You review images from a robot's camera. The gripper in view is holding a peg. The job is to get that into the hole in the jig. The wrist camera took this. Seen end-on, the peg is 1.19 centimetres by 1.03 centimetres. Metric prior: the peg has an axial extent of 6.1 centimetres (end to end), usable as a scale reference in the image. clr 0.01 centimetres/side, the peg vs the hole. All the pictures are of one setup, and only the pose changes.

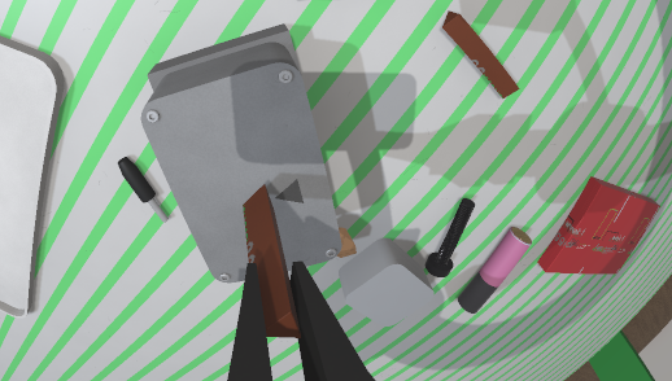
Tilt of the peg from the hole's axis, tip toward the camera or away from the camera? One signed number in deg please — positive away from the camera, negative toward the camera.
2

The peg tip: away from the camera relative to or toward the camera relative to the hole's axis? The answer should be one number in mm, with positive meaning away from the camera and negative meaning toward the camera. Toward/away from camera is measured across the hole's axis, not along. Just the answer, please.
-6
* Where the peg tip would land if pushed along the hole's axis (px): [259, 185]

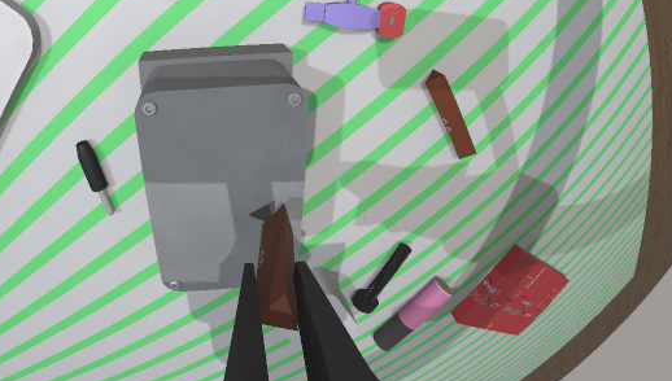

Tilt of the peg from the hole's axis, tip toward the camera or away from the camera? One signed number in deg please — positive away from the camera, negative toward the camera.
17

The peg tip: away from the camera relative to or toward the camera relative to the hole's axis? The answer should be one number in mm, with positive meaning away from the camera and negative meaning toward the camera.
-1
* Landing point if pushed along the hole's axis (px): [276, 208]

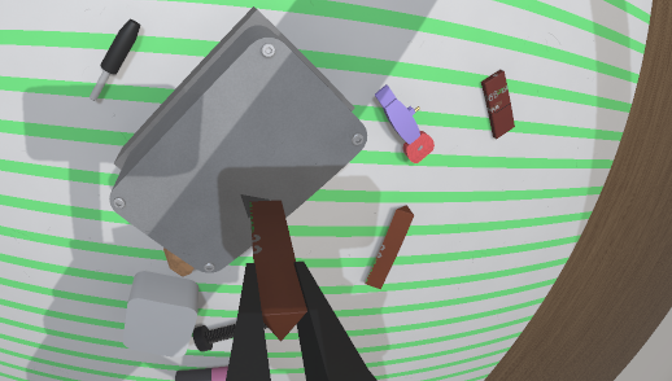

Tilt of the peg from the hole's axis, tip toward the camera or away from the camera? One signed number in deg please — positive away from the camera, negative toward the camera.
6

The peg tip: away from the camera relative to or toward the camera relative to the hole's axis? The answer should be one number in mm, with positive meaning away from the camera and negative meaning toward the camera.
-4
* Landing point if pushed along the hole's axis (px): [262, 195]

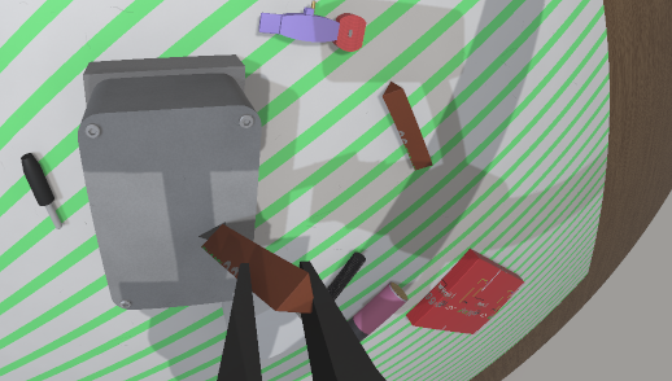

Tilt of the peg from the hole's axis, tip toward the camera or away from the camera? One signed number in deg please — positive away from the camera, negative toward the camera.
24

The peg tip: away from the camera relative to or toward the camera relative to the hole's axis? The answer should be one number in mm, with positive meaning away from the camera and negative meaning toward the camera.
0
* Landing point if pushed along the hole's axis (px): [216, 234]

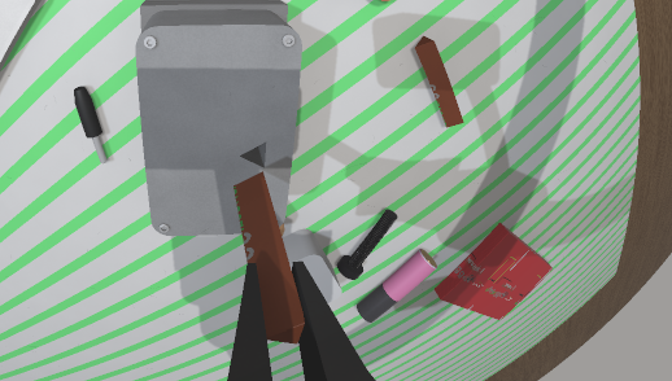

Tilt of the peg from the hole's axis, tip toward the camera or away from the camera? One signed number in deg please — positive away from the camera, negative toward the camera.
-5

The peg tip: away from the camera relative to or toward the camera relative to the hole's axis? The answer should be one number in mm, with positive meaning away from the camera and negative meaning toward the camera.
-1
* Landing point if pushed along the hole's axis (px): [245, 155]
